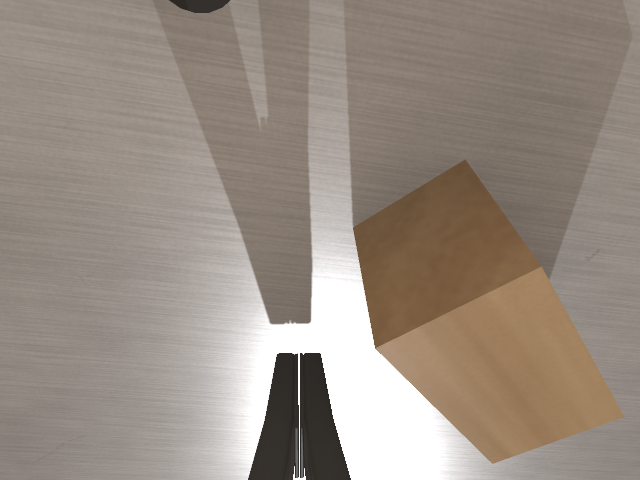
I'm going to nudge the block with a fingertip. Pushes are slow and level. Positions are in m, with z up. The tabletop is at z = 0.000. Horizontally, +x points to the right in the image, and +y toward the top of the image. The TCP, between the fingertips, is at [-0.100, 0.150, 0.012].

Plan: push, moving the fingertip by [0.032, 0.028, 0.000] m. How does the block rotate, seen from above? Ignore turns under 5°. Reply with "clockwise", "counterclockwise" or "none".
clockwise

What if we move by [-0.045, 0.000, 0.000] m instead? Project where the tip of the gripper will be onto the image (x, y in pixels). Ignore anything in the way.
[128, 386]
